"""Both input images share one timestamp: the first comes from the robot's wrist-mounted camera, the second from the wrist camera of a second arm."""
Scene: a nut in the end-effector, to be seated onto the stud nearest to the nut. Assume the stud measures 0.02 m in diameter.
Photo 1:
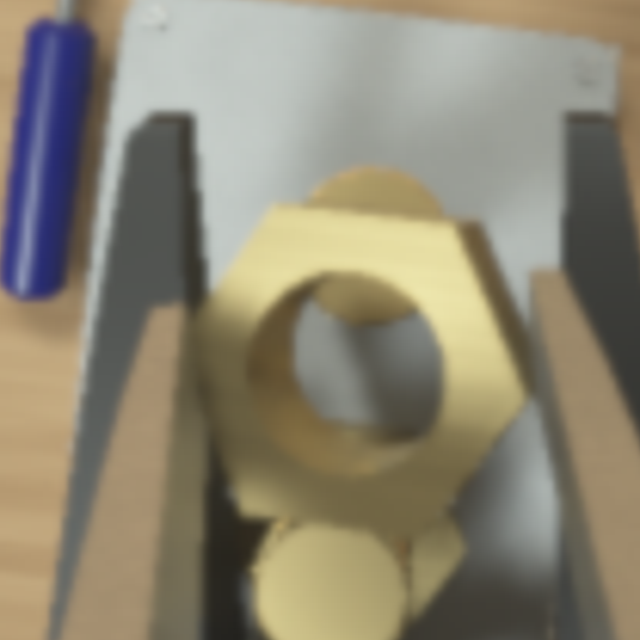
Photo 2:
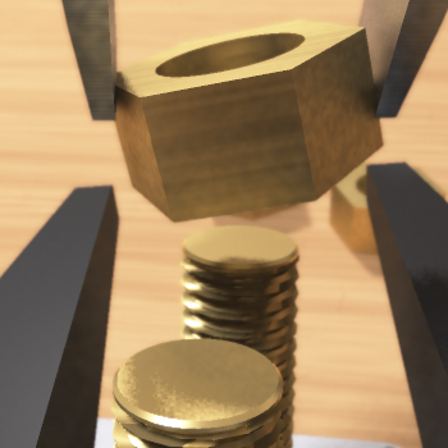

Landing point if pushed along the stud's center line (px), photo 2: (252, 272)
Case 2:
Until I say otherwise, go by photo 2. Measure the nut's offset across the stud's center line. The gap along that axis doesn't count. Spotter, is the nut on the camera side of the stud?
Yes
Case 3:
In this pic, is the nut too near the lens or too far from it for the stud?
Too near
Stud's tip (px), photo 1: (371, 246)
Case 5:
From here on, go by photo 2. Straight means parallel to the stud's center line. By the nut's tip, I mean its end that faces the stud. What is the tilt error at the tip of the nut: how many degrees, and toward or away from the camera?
4.5° away from the camera
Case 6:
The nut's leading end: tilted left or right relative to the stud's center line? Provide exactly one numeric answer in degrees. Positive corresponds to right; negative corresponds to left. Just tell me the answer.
12.8
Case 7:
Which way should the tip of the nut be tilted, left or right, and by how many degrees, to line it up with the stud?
Left, 12.8 degrees
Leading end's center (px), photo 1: (384, 353)
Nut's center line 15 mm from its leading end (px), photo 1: (350, 370)
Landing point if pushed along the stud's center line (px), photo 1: (385, 346)
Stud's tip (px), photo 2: (240, 243)
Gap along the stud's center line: 16.0 mm
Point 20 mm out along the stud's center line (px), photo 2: (242, 123)
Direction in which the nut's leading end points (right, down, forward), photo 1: [0.16, -0.06, 0.99]
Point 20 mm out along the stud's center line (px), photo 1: (368, 242)
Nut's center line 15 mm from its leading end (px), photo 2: (232, 67)
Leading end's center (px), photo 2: (254, 168)
